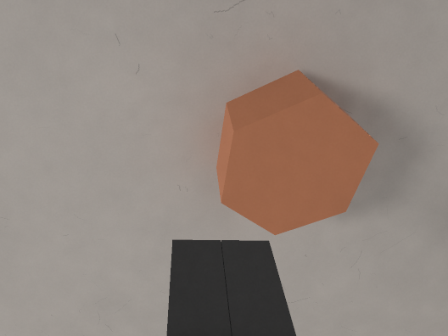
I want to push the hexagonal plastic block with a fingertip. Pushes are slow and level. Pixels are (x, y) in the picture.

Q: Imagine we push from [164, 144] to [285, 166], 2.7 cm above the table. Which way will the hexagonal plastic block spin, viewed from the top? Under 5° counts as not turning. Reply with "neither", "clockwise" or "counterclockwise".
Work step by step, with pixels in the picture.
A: In the picture, it goes mostly right.
The center of mass is at [286, 157]. Projected to the push's height, it's at [289, 165].
The push's line passes through the center of mass.
Pushing right, through the center of mass, slides it with almost no turn.
Answer: neither
